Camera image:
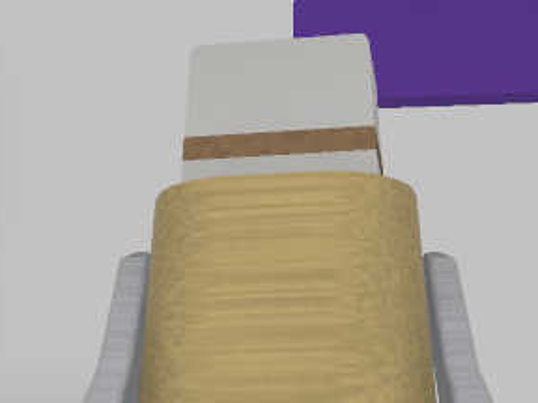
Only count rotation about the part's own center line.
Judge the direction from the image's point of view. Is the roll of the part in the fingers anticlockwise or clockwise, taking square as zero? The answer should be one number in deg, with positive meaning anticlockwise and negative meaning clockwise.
9

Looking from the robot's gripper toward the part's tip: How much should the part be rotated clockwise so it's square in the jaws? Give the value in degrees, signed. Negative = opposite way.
9
